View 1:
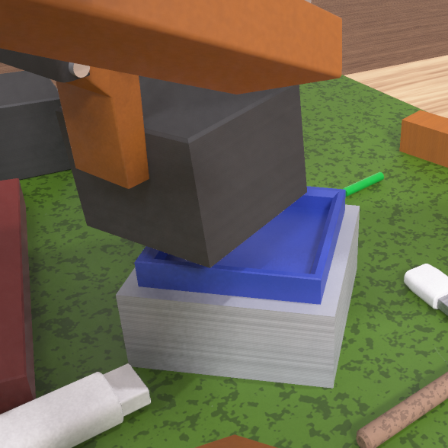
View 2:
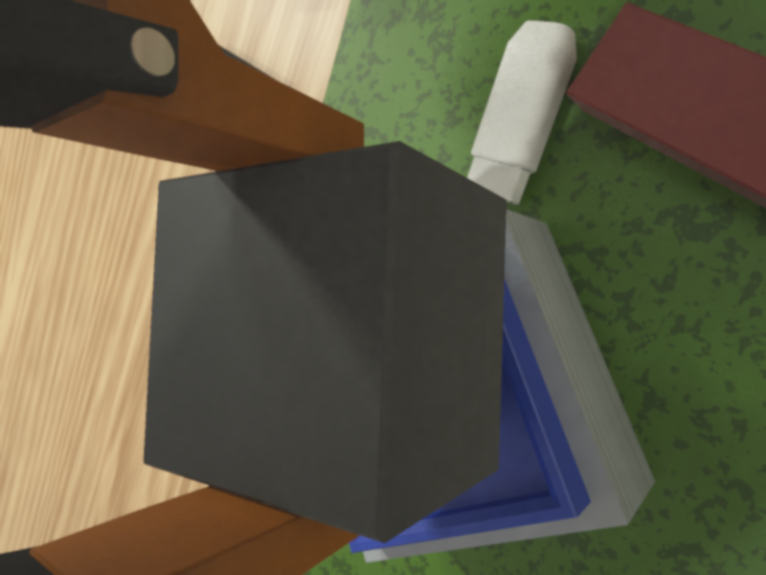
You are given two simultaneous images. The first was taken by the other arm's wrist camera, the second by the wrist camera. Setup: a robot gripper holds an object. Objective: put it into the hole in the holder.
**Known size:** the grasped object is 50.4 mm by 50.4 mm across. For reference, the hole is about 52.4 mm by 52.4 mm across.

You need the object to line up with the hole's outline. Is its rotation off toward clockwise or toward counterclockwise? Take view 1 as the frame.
It's off toward clockwise.

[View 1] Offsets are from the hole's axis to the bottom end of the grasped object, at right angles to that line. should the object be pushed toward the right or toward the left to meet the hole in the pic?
toward the right

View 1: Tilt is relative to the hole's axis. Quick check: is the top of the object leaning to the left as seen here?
Yes.

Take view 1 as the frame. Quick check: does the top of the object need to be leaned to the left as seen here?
No.

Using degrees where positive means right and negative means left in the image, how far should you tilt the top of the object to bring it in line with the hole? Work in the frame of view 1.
4°

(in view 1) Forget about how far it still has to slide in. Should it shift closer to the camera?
No

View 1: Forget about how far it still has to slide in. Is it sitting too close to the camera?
Yes
